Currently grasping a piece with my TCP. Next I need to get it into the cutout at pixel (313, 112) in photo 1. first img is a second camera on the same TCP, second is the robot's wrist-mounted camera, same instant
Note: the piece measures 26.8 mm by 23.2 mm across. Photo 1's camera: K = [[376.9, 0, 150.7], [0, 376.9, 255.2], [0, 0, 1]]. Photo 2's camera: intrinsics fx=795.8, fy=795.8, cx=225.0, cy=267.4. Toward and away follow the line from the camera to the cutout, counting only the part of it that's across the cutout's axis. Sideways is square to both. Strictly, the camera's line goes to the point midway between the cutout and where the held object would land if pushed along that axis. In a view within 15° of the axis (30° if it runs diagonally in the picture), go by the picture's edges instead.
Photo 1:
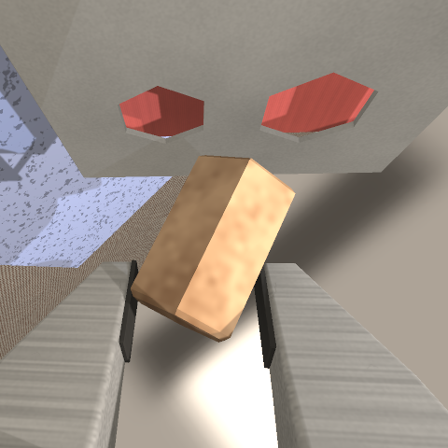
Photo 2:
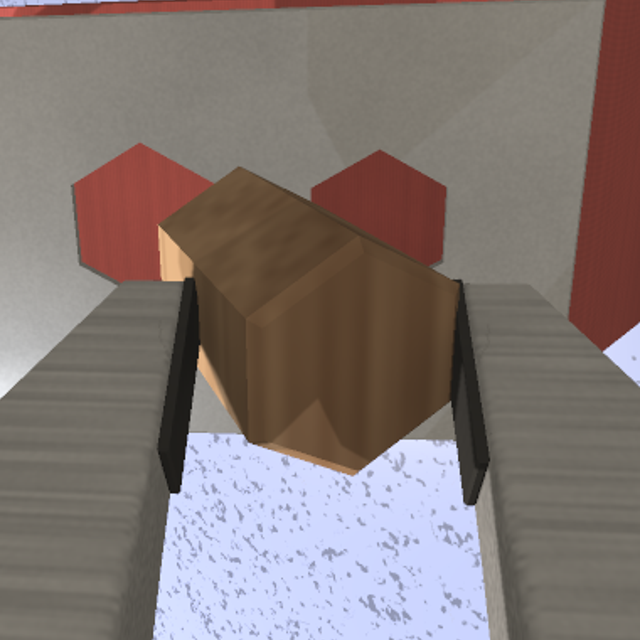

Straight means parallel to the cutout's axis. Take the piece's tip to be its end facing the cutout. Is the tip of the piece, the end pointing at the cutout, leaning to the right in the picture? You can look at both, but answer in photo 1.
Yes

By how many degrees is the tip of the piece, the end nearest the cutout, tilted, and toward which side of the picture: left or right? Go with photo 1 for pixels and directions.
24° to the right

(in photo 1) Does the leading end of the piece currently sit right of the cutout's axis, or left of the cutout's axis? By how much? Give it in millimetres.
Left, 17.0 mm

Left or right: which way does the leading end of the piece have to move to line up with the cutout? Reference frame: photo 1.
Right

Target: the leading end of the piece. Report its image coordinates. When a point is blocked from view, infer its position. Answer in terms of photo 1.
(244, 182)

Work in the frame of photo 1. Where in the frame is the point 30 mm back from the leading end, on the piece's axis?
(190, 293)

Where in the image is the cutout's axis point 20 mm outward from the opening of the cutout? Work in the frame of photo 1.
(320, 186)

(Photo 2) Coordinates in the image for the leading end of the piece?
(238, 257)

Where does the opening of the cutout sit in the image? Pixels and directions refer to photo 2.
(145, 225)

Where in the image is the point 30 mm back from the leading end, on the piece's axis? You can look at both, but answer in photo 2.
(331, 340)

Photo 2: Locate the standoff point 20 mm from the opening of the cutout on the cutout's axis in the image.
(116, 265)

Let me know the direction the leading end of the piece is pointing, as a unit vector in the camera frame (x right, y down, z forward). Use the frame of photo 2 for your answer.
[-0.31, -0.31, 0.90]

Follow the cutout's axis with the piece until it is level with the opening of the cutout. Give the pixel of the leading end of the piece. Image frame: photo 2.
(249, 221)

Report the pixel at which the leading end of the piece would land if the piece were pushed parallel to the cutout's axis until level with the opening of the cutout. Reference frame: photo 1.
(242, 116)
